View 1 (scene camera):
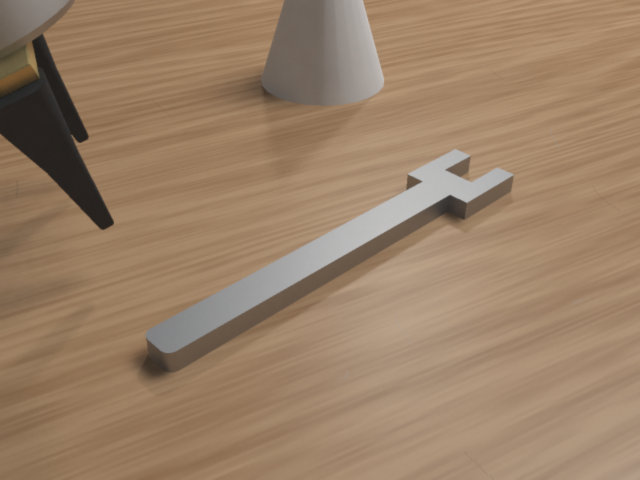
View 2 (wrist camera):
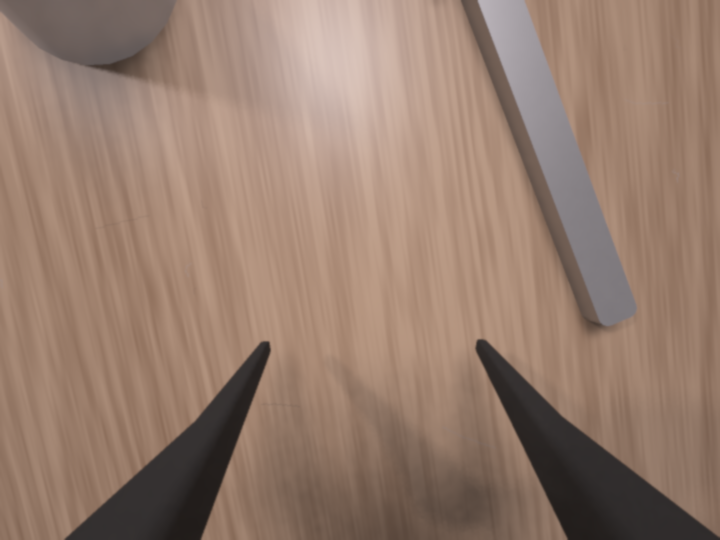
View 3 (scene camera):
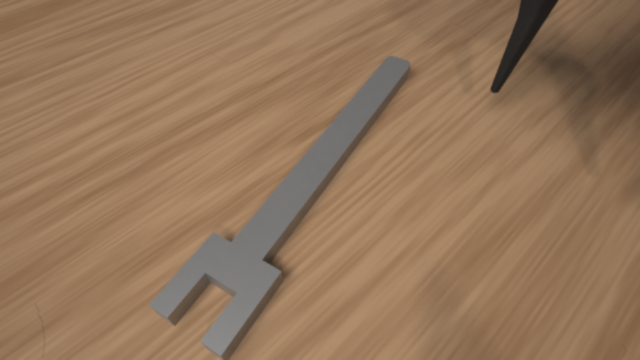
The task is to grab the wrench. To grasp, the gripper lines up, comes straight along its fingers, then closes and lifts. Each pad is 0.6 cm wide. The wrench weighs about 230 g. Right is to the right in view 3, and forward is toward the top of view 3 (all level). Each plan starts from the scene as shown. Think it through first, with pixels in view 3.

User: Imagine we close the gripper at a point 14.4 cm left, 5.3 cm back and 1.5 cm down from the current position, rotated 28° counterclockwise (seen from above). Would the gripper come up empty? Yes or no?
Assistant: Open fingertips: (162, 226) and (315, 299)
Their height above the table: 0.5 cm
Way in: clear.
The fingers overlap it by 0.5 cm from their tips.
Width at the pads: 3.3 cm
Once gripped, the pads press on it head-on.
Weight: about 230 g
Center of mass: (311, 176)
The pads can hold that.
Answer: No

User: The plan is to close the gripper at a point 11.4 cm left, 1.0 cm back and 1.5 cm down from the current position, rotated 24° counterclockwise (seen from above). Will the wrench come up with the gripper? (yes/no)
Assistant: Open fingertips: (246, 147) and (381, 207)
Their height above the table: 0.5 cm
Way in: clear.
The fingers overlap it by 0.5 cm from their tips.
Width at the pads: 1.4 cm
Once gripped, the pads press on it head-on.
Weight: about 230 g
Center of mass: (311, 176)
The pads can hold that.
Answer: yes

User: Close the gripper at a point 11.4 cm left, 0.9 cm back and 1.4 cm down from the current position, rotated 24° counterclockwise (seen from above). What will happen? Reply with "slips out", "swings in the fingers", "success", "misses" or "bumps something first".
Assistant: Open fingertips: (246, 145) and (381, 204)
Their height above the table: 0.6 cm
Way in: clear.
The fingers overlap it by 0.4 cm from their tips.
Width at the pads: 1.5 cm
Once gripped, the pads press on it head-on.
Weight: about 230 g
Center of mass: (311, 176)
The pads can hold that.
Answer: success

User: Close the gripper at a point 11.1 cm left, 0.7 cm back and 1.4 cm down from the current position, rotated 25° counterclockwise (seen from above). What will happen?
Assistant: Open fingertips: (252, 142) and (387, 199)
Their height above the table: 0.6 cm
Way in: clear.
The fingers overlap it by 0.4 cm from their tips.
Width at the pads: 1.5 cm
Once gripped, the pads press on it head-on.
Weight: about 230 g
Center of mass: (311, 176)
The pads can hold that.
Answer: It's held firmly, and lifts cleanly.
